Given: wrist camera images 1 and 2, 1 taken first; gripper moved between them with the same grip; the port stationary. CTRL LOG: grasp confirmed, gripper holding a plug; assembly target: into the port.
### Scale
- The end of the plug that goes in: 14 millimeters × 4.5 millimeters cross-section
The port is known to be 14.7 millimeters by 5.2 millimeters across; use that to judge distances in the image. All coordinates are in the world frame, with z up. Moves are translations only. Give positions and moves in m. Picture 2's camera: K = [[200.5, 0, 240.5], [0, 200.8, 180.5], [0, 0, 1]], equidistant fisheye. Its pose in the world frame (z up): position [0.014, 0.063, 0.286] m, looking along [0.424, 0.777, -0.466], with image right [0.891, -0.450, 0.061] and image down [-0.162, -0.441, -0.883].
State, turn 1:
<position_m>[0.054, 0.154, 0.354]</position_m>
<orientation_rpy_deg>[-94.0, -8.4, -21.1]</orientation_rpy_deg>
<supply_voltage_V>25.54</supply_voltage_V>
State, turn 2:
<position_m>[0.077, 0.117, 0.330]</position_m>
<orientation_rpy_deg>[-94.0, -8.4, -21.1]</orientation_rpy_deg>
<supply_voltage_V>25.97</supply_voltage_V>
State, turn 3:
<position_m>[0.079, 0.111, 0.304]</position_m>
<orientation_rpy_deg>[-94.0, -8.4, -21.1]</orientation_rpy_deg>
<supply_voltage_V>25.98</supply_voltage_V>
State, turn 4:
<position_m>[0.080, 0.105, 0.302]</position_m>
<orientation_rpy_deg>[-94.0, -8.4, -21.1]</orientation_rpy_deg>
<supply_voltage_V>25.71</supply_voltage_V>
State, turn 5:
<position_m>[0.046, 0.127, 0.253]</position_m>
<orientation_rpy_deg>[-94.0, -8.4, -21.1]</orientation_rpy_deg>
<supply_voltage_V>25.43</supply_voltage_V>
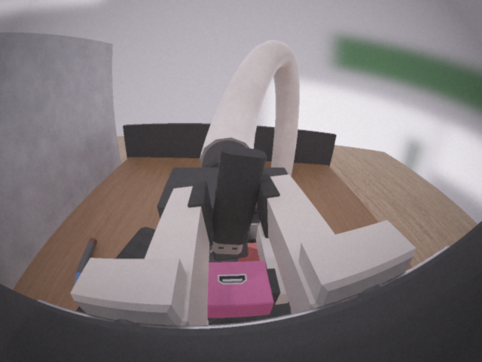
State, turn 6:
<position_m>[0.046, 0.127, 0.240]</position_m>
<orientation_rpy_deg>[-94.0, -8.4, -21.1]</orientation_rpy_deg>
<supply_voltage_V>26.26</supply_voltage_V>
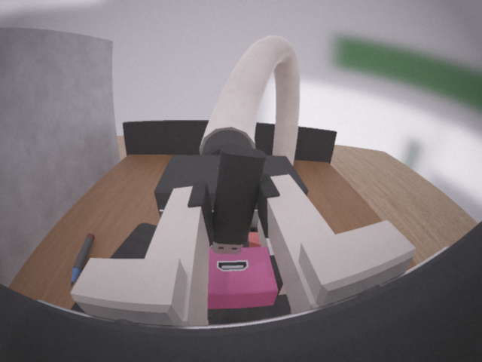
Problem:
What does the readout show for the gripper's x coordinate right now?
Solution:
0.046 m
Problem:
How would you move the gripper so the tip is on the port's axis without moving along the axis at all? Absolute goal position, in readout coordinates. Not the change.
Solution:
[0.049, 0.126, 0.240]
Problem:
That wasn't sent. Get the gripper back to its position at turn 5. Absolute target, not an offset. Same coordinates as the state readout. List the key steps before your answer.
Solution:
Now at [0.046, 0.127, 0.240]
Move by [0.000, 0.000, 0.013]
x: 0.046 + 0.000 = 0.046
y: 0.127 + 0.000 = 0.127
z: 0.240 + 0.013 = 0.253
So: [0.046, 0.127, 0.253]
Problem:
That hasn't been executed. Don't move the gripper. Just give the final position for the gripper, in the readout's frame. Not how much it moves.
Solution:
[0.046, 0.127, 0.240]
